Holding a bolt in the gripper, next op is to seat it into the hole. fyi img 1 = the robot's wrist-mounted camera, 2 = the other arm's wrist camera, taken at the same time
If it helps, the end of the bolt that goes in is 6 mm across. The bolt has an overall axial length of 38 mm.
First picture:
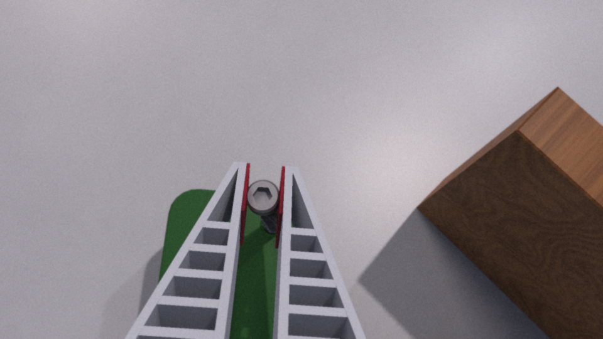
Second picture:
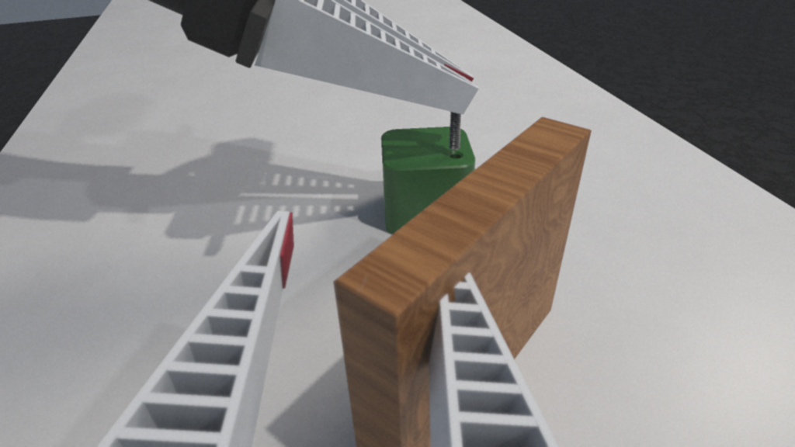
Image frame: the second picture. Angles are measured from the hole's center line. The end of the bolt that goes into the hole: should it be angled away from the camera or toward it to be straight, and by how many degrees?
Away from the camera, 6.5°
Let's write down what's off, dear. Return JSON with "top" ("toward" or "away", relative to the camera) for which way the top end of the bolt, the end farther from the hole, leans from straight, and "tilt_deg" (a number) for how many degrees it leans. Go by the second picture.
{"top": "away", "tilt_deg": 6.5}
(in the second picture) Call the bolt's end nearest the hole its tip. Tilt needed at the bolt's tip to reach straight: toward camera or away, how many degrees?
Away, 6.5°
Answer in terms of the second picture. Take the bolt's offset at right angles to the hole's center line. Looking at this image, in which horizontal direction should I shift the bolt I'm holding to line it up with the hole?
To the right.
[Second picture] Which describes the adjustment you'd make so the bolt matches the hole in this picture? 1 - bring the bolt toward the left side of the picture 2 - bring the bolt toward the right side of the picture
2
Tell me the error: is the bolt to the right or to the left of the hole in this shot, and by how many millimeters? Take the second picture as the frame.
To the left, 1 millimeter
